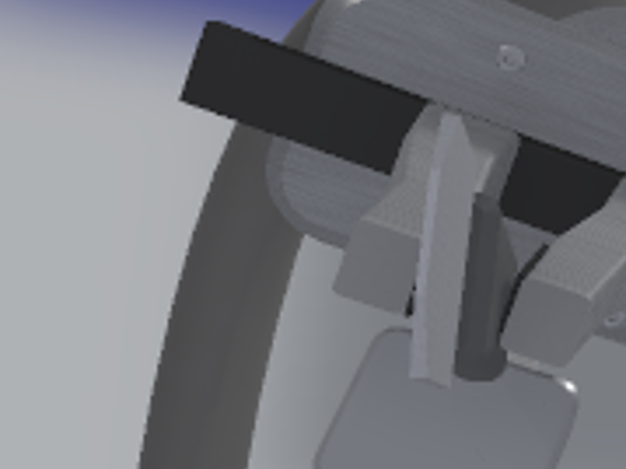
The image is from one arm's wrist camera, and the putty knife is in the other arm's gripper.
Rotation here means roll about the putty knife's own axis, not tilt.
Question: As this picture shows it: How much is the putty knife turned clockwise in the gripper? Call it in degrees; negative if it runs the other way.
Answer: -16
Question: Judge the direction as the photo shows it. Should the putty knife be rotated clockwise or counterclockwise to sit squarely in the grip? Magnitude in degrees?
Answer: 16° clockwise
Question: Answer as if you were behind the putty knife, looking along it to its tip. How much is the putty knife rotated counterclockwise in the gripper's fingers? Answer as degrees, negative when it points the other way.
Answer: -16
